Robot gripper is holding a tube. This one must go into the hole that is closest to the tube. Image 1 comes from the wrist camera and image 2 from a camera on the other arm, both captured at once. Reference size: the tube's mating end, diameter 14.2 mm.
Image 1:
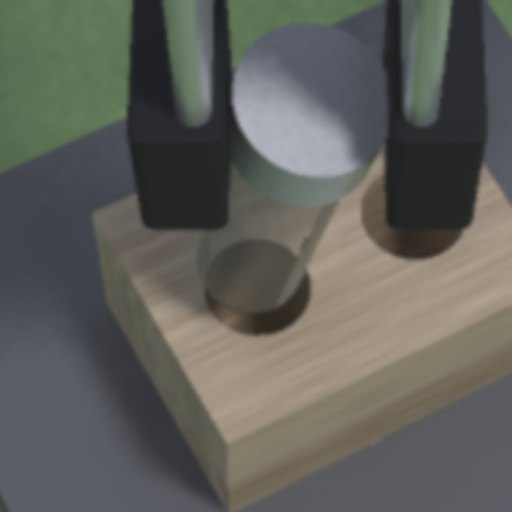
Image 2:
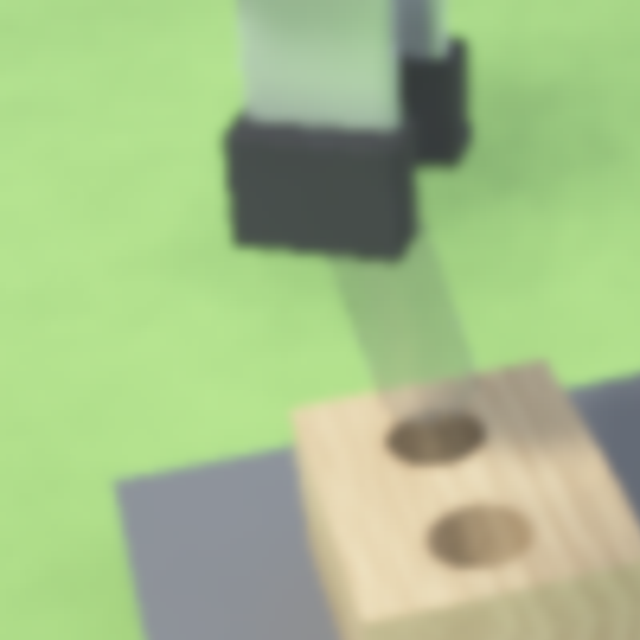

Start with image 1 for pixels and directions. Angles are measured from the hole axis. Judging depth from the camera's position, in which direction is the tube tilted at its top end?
Toward the camera's position

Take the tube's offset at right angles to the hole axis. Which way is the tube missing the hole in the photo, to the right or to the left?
It's missing it to the left.

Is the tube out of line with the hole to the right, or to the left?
left

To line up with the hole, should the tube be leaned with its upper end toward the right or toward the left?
Its upper end should be leaned toward the left.
